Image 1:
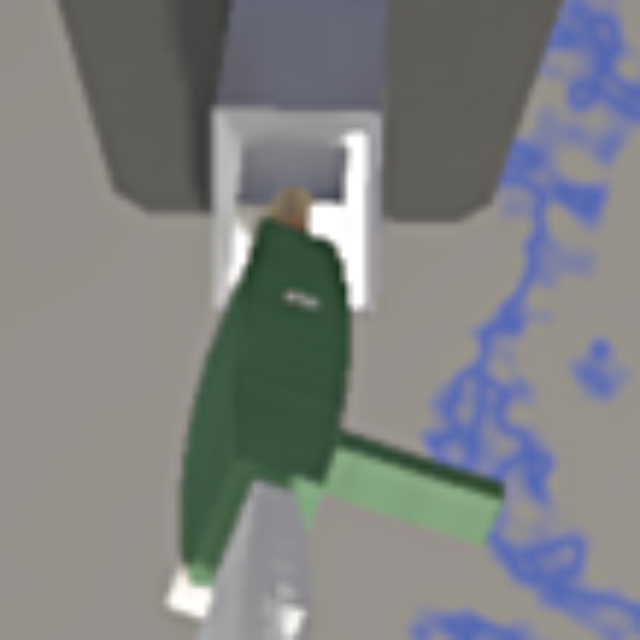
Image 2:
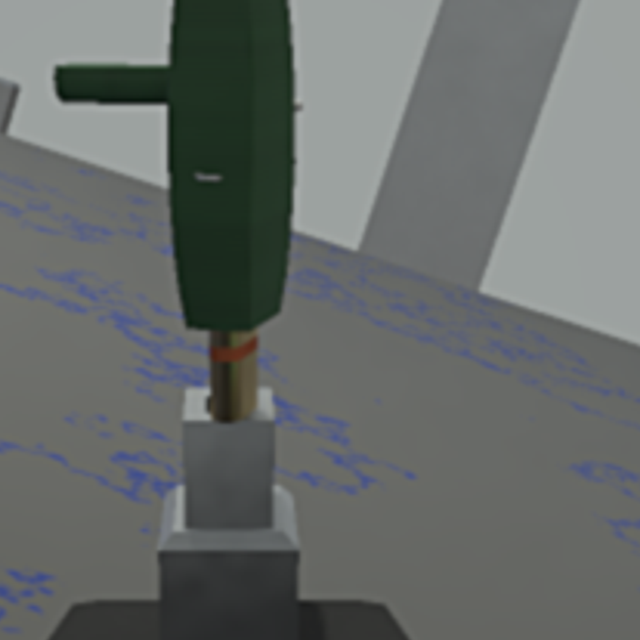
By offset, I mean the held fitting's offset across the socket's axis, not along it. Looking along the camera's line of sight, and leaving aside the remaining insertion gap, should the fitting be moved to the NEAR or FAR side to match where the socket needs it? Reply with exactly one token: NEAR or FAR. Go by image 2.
FAR
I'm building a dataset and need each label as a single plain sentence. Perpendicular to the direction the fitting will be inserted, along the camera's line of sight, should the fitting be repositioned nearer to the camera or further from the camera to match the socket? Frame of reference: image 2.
It should be repositioned further from the camera.
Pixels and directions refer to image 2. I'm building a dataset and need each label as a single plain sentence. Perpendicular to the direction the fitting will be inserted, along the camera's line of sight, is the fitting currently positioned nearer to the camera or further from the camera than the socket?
It is positioned nearer to the camera.
